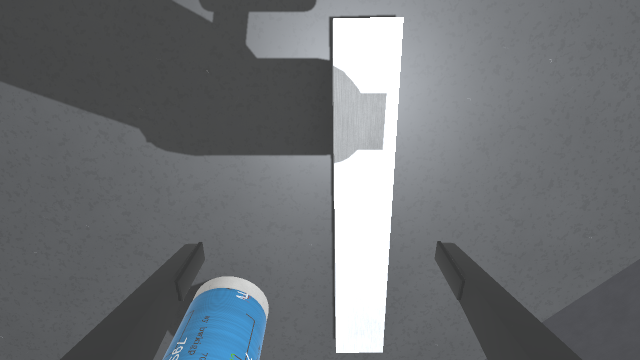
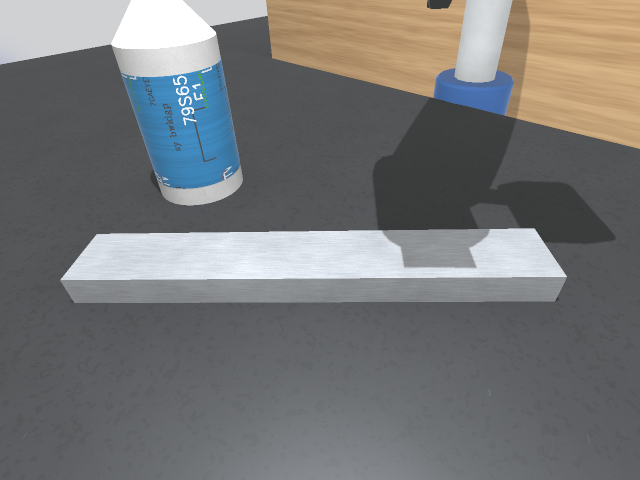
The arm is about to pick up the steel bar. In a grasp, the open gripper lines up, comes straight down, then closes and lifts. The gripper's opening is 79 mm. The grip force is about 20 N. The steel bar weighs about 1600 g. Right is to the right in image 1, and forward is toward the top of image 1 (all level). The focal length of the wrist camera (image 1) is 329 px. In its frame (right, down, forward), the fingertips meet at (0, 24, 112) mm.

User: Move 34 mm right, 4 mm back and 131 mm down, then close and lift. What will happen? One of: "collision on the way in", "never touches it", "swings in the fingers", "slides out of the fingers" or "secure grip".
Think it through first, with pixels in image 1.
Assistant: Open fingertips: (311, 151) and (421, 151)
Their height above the table: 9 mm
Way in: clear.
The fingers overlap it by 9 mm from their tips.
Width at the pads: 41 mm
Once gripped, the pads press on it head-on.
Weight: about 1600 g
Center of mass: (361, 213), 50 mm horizontally from the middle of where it's gripped
That's more twist than the pads can resist.
Answer: swings in the fingers
